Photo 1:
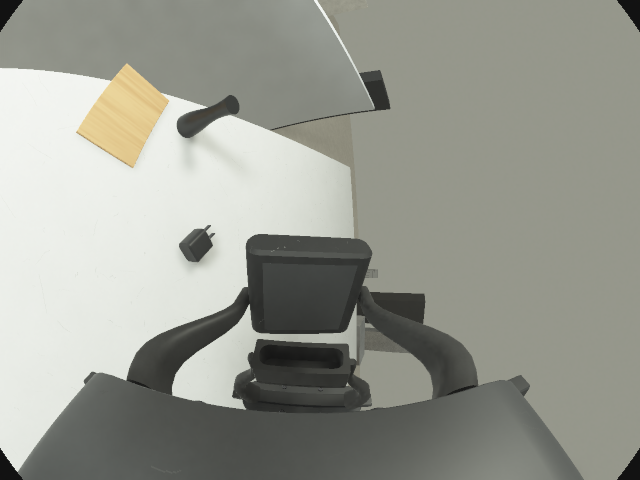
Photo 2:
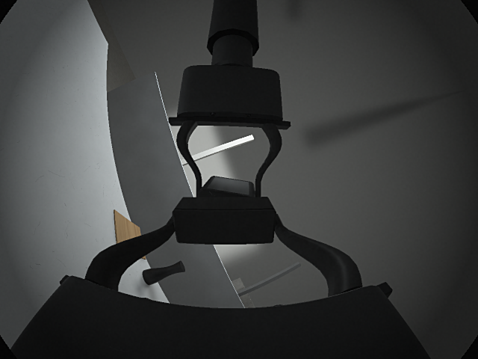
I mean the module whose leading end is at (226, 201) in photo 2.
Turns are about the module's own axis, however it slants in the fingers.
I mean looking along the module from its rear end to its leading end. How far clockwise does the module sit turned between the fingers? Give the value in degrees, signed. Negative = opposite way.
-6
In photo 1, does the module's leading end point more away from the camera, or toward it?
Away
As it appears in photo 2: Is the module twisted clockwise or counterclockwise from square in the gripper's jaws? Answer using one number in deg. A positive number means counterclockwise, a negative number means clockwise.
-6
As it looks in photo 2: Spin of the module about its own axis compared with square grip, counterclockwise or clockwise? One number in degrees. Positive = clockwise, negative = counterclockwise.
6
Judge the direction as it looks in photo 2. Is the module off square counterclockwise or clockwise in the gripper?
Clockwise
